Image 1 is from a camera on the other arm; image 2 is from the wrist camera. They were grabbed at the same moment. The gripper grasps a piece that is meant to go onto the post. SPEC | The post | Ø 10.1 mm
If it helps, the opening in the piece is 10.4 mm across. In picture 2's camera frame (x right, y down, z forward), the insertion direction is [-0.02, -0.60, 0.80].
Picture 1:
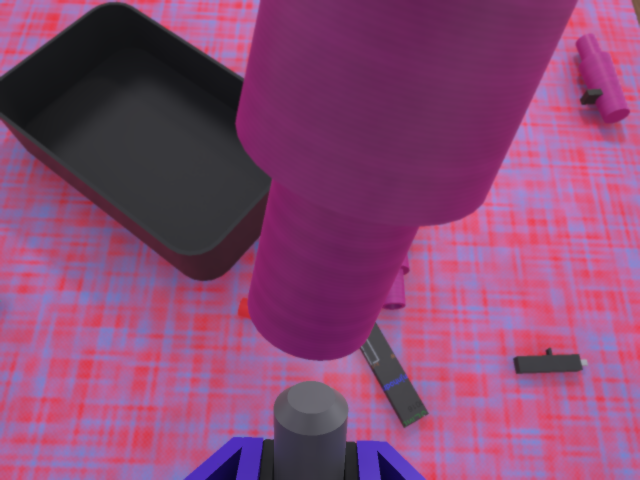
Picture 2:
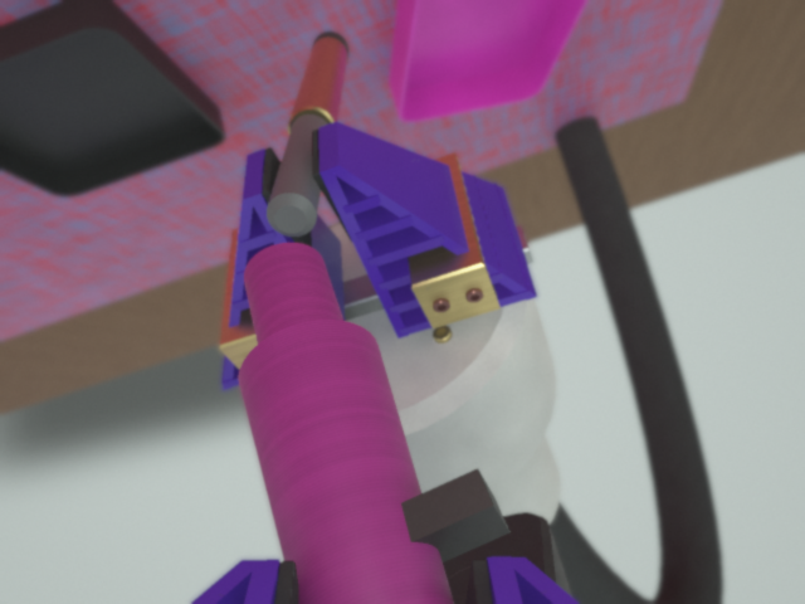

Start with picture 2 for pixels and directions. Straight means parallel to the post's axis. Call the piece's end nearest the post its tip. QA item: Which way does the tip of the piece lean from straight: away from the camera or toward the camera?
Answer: The tip leans 6° toward the camera.

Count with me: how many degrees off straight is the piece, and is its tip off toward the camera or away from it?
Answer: 6 degrees, toward the camera.

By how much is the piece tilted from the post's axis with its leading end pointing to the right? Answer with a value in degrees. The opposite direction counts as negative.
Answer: -19

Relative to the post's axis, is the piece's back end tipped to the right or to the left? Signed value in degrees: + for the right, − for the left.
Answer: 19

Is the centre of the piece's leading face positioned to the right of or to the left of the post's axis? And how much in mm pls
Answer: right, 1.2 mm

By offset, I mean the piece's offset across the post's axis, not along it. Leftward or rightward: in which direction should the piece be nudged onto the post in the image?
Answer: Leftward

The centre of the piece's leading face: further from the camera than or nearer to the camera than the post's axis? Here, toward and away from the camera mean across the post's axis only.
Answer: further

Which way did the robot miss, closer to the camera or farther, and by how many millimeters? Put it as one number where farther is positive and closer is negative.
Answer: +2.2 mm
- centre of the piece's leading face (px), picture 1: [310, 309]
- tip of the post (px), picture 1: [311, 396]
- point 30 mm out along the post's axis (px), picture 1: [318, 180]
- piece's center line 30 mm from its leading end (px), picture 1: [391, 64]
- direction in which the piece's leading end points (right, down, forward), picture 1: [-0.23, 0.74, 0.64]
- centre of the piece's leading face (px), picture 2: [284, 272]
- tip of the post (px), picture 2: [290, 219]
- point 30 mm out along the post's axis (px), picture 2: [268, 310]
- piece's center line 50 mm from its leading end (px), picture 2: [353, 524]
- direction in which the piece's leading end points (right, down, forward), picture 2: [-0.30, -0.71, 0.64]
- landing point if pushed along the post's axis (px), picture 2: [294, 230]
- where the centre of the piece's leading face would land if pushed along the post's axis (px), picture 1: [307, 409]

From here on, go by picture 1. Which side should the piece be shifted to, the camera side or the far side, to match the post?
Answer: The far side, 2.5 mm.

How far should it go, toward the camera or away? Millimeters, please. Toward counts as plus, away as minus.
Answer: -2.5 mm

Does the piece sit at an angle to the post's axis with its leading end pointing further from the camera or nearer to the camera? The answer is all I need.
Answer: further

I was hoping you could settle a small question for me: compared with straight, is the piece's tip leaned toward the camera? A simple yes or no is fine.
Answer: No

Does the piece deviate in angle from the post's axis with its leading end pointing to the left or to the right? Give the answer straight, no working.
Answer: left

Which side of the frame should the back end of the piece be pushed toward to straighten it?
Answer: Left
